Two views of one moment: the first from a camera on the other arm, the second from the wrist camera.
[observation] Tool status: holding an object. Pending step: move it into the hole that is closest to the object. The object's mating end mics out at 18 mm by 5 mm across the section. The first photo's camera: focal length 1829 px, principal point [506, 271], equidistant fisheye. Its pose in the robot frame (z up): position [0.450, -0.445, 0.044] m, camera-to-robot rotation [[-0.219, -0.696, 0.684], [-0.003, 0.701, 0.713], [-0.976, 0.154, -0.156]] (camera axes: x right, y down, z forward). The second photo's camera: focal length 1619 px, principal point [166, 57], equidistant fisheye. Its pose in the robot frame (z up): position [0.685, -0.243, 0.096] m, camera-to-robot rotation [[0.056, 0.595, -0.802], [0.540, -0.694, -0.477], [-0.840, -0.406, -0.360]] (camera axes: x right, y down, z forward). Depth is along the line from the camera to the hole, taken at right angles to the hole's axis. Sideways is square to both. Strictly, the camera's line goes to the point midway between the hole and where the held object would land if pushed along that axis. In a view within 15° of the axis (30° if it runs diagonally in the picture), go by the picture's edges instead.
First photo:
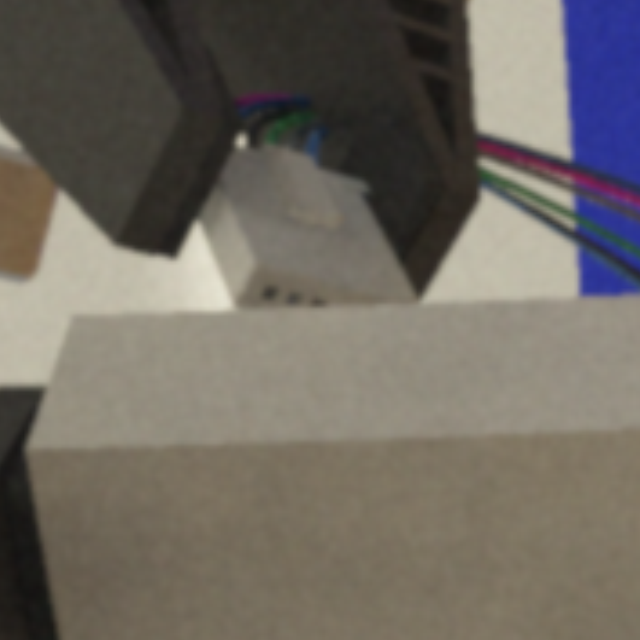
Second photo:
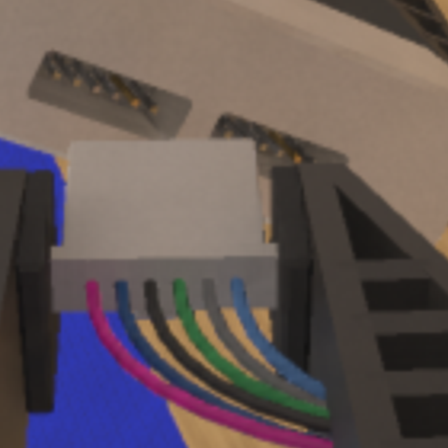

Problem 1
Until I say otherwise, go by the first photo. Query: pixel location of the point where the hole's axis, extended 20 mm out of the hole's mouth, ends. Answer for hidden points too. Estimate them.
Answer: [332, 283]
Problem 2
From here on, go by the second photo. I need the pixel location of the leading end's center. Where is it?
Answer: [162, 160]
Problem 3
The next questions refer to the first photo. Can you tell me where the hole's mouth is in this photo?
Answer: [323, 390]
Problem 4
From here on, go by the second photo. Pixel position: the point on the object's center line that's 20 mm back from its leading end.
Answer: [164, 273]
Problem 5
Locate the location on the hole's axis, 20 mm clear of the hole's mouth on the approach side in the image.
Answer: [181, 184]
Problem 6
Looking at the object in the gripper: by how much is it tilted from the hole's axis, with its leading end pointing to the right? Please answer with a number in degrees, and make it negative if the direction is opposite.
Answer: 17.7
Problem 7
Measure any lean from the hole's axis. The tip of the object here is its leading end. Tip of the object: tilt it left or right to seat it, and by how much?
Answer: Left by 17.7°
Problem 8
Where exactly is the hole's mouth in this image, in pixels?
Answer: [111, 98]
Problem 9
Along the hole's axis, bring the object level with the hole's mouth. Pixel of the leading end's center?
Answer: [111, 98]
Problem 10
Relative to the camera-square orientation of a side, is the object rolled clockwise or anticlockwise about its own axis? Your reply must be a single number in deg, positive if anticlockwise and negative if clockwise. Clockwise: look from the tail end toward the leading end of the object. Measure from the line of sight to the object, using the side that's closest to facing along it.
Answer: 0.0
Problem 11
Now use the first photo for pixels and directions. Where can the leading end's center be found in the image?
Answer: [330, 308]
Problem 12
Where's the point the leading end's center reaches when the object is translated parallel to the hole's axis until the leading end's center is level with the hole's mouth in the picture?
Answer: [323, 390]
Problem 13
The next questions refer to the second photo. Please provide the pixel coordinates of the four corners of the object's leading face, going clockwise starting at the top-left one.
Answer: [69, 140], [254, 136], [253, 181], [71, 184]
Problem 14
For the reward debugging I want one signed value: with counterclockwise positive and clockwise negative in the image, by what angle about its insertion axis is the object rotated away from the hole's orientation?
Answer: 29.7°
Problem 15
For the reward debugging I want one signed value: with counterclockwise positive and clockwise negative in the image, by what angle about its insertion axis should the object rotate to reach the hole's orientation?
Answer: -29.7°
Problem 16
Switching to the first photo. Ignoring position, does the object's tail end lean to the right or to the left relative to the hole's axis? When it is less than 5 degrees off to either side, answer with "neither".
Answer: Left
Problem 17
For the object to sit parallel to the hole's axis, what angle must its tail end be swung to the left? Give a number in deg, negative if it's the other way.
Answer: -18.9
